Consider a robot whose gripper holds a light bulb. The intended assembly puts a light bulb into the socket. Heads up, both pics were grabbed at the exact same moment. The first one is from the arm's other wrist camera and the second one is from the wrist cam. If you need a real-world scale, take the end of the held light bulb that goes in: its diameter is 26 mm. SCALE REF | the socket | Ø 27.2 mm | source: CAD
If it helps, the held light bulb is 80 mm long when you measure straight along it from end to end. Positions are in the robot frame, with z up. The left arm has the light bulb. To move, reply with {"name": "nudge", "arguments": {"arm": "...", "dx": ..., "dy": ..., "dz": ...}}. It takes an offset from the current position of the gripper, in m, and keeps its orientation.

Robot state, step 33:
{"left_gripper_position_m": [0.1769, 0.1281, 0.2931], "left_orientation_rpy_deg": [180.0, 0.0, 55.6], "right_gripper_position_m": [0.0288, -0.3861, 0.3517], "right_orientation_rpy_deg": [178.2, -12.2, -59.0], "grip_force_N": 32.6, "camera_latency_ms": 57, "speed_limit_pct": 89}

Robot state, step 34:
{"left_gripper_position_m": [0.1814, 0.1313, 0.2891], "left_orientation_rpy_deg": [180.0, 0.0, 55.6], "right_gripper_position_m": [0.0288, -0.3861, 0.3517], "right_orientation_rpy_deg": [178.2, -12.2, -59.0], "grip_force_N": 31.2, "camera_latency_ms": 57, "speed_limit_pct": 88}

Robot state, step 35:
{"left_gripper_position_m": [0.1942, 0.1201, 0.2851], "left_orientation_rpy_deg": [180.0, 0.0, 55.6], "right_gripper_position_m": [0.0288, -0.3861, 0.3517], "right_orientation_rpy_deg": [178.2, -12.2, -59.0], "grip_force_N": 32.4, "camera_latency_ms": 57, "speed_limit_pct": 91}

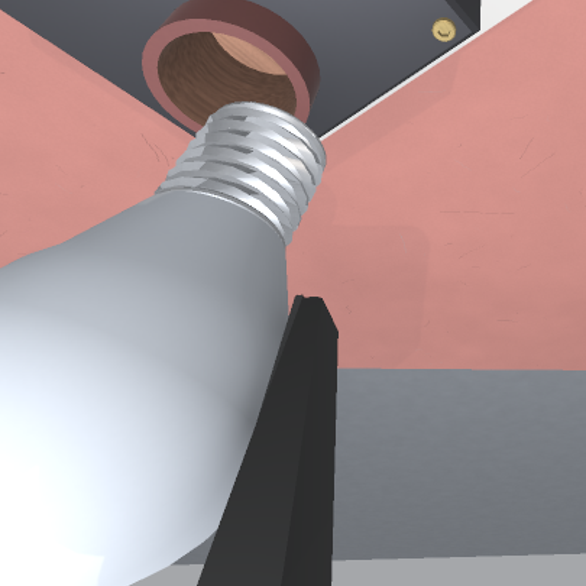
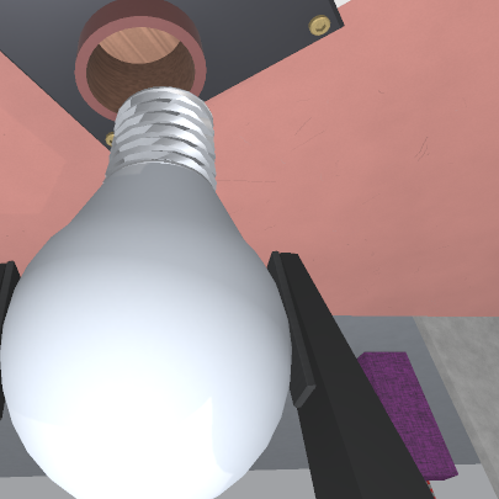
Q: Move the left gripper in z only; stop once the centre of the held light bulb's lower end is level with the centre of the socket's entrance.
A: {"name": "nudge", "arguments": {"arm": "left", "dx": 0.0000, "dy": 0.0000, "dz": -0.0042}}
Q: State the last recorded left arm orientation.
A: [180.0, 0.0, 55.6]
